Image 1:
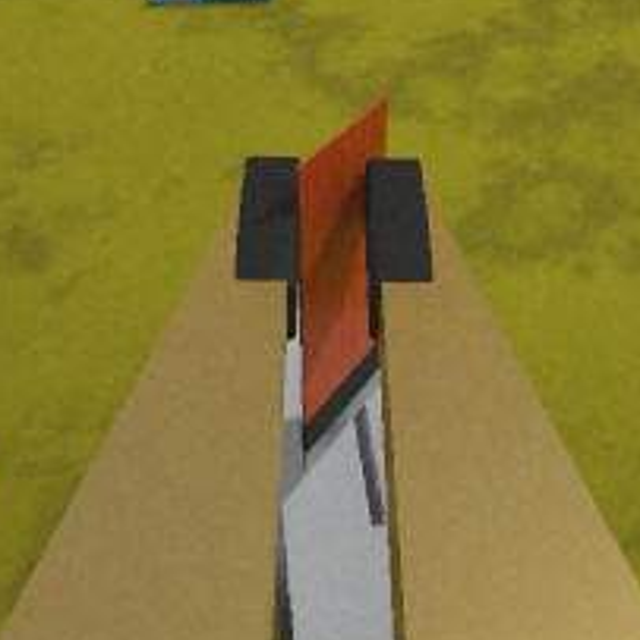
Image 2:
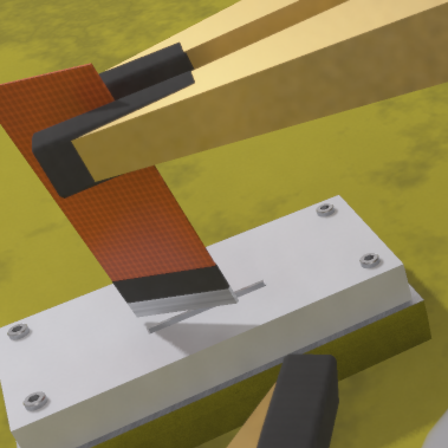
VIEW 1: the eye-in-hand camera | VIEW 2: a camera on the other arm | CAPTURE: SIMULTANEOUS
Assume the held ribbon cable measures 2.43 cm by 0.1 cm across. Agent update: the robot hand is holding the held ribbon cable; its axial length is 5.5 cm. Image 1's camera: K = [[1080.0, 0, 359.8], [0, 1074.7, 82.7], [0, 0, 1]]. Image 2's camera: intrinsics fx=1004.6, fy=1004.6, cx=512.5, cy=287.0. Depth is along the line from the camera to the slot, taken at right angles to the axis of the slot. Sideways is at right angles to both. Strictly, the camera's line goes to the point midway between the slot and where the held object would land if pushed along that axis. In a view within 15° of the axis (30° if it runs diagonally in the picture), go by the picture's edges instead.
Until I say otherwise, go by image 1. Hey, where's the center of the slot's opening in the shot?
[366, 454]

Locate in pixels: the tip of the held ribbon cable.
[345, 423]

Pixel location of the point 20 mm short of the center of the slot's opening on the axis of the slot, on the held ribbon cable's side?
[368, 374]

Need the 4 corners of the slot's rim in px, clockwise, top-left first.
[349, 392], [361, 391], [385, 523], [371, 525]

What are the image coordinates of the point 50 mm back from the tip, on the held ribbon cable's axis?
[344, 163]

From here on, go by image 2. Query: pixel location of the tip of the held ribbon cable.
[187, 308]

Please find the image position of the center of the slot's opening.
[207, 306]

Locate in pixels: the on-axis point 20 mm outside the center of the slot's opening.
[175, 227]

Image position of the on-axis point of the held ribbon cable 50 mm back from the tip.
[50, 103]

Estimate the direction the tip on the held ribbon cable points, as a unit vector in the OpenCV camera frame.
[0.29, 0.74, 0.61]

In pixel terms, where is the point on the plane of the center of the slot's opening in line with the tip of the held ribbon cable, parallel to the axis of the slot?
[192, 320]

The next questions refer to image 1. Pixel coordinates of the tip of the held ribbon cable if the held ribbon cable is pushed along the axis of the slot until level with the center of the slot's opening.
[345, 435]

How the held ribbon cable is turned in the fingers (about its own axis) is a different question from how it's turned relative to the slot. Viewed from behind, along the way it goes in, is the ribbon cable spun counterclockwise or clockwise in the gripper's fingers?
clockwise

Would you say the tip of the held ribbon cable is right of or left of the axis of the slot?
left

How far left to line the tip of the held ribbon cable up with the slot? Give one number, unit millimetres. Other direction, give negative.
-4

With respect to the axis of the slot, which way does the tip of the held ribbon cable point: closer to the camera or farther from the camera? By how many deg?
closer, 9°

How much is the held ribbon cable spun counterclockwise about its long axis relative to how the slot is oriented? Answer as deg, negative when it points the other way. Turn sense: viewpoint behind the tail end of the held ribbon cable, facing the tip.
-39

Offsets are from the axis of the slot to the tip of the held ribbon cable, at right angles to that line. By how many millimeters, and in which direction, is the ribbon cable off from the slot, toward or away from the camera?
4 mm away from the camera

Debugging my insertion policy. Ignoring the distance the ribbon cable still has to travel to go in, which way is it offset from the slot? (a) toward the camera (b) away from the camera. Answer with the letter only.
b
